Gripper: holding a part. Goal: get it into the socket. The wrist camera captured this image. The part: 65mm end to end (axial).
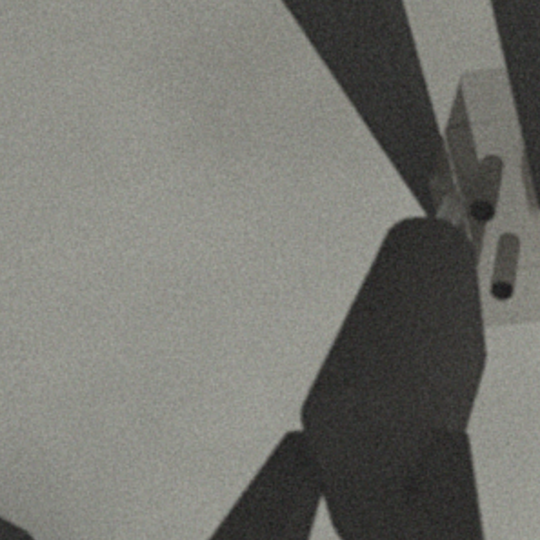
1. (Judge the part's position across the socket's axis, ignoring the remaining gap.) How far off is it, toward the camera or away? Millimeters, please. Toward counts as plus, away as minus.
+1.5 mm
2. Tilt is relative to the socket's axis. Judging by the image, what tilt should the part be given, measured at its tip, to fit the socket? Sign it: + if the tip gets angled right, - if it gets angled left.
-5°
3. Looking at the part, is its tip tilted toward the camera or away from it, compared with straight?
toward
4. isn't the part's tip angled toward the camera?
yes
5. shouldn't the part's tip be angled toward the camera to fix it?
no
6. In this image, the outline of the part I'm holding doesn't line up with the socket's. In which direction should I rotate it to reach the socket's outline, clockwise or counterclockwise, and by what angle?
Counterclockwise, 7°.
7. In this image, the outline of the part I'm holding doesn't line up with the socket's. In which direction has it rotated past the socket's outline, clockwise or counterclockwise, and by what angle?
Clockwise, 7°.
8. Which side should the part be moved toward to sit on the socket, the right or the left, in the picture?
right
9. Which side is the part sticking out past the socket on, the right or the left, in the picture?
left
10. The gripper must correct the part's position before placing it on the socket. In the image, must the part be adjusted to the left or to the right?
To the right
